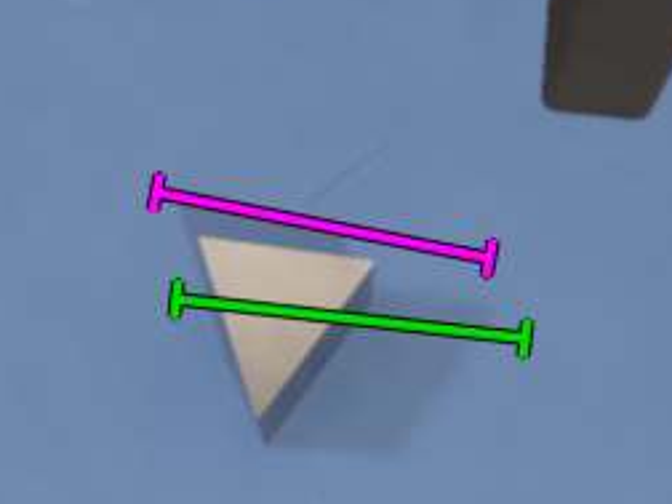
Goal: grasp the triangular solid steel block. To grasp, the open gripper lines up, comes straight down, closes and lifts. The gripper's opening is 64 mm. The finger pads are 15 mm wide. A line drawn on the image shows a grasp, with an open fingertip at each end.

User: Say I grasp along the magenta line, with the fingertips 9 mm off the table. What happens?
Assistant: The fingers miss it, and close on air.
